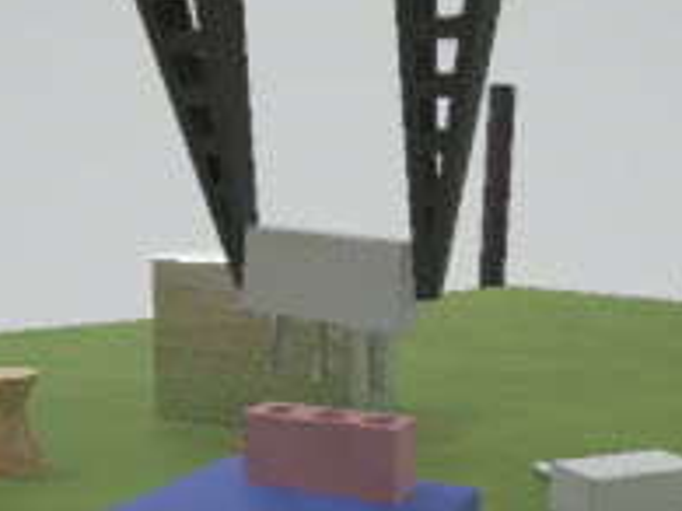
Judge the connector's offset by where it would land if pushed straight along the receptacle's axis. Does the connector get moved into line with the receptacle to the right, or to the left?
right
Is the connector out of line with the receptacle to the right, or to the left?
left
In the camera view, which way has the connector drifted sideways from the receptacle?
To the left
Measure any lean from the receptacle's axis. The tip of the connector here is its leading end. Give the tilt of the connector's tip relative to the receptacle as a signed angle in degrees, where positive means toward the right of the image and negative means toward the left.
-3°
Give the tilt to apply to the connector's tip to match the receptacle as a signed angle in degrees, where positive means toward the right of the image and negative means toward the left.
+3°
